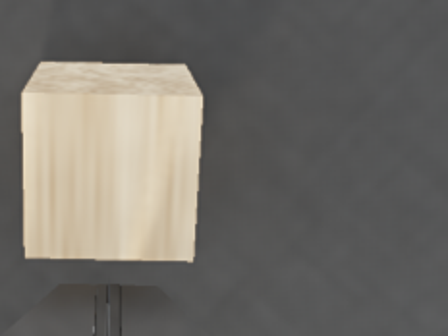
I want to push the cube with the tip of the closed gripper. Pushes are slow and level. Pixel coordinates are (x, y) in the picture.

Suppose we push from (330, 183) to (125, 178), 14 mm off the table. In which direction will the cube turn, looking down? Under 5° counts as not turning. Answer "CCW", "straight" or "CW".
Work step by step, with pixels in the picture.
In the picture, it goes mostly left.
The center of mass is at (111, 153).
The push's line passes below the center of mass.
Pushing left, below the center of mass, turns it clockwise.
Answer: CW
